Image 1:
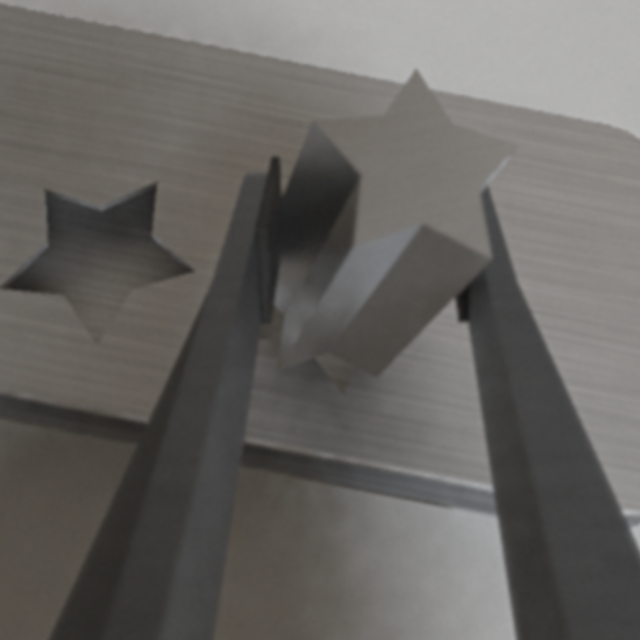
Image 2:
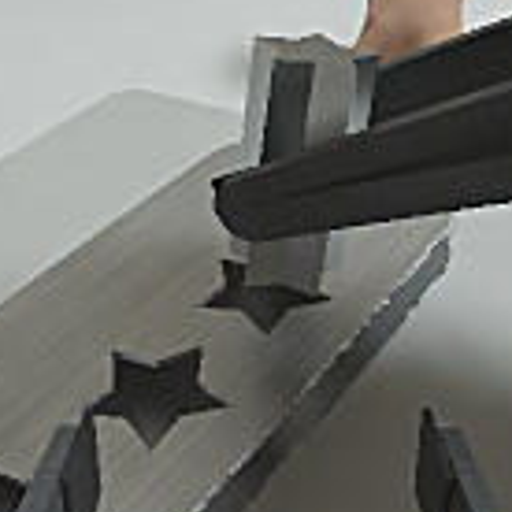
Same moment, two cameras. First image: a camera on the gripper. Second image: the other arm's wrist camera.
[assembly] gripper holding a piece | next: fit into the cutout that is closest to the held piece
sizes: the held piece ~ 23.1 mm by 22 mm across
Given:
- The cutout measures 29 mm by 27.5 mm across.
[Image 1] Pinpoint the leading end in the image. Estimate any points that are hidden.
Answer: [328, 306]

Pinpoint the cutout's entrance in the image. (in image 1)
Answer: [330, 298]

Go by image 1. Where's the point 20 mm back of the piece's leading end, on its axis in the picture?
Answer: [361, 254]

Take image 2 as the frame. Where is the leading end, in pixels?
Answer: [283, 266]

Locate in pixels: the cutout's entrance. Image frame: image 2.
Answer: [263, 289]

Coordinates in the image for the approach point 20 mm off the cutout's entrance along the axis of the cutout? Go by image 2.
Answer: [261, 207]

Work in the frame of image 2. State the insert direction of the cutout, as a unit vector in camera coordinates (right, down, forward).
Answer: [0.02, 0.77, 0.63]

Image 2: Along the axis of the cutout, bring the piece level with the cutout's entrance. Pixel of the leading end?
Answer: [284, 297]

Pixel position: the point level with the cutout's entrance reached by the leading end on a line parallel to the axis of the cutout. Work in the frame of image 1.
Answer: [324, 328]

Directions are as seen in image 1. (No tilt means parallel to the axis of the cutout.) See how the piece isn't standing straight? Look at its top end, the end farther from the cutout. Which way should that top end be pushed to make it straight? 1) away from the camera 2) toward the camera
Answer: 1

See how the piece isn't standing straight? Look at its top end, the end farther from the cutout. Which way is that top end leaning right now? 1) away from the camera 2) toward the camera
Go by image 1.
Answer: 2

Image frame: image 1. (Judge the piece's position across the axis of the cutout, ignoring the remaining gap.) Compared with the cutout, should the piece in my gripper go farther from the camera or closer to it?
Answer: It should go farther from the camera.

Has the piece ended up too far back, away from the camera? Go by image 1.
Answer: No

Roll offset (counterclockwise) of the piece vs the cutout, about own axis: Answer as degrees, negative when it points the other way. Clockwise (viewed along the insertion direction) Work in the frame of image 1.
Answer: +28

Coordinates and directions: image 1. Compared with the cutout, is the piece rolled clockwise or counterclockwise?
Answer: Counterclockwise
